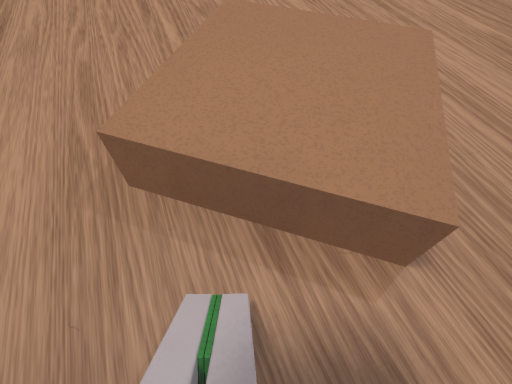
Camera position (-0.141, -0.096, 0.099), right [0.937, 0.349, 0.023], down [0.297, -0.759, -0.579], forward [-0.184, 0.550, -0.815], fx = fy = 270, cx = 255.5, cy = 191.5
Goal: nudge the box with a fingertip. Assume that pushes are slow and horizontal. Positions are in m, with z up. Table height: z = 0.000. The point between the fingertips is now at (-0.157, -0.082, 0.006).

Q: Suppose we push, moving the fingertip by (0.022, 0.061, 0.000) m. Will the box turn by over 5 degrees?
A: Yes

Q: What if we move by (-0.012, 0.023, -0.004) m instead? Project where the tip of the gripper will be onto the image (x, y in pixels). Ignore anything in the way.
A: (214, 242)

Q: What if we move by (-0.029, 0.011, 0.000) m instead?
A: (156, 250)
